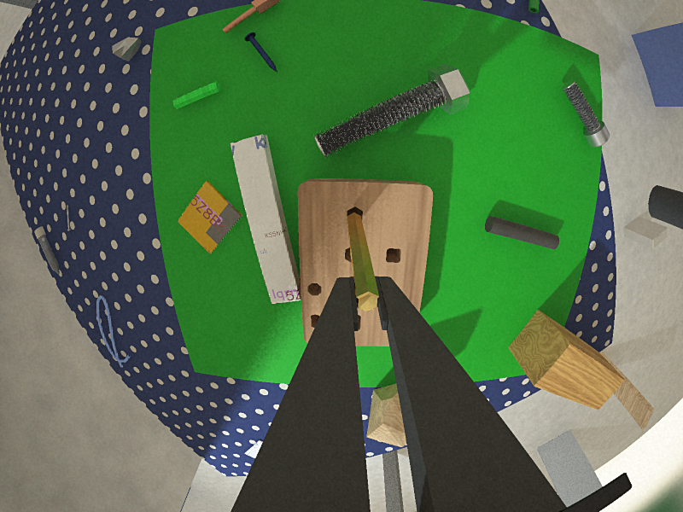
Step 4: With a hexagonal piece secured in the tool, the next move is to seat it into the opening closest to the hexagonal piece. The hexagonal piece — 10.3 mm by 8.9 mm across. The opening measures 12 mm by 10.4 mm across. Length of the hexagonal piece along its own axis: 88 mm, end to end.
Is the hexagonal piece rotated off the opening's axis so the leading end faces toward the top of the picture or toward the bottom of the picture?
up

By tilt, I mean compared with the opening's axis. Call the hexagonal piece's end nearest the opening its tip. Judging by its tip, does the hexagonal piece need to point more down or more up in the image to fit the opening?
down

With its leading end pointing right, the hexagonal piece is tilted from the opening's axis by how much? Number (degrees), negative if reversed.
-3

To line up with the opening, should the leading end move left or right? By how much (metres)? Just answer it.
0.0007 m right

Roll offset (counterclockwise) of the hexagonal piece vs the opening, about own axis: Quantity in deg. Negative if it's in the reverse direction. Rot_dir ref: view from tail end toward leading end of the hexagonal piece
1

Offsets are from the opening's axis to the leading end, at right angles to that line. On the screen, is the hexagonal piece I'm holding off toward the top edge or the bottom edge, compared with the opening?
bottom

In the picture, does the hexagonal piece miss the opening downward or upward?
It misses downward in the picture.

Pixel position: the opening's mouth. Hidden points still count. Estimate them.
(354, 215)

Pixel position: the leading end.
(353, 219)

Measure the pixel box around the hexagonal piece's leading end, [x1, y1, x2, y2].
[348, 213, 359, 225]

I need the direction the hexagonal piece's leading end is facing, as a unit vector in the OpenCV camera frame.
[-0.03, -0.49, 0.87]

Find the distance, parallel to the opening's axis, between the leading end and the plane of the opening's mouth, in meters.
Can't tell exactly from nearly end-on: about 0.0000 to 0.0070 m. A side view would settle it.

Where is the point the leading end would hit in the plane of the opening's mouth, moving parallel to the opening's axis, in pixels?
(353, 218)
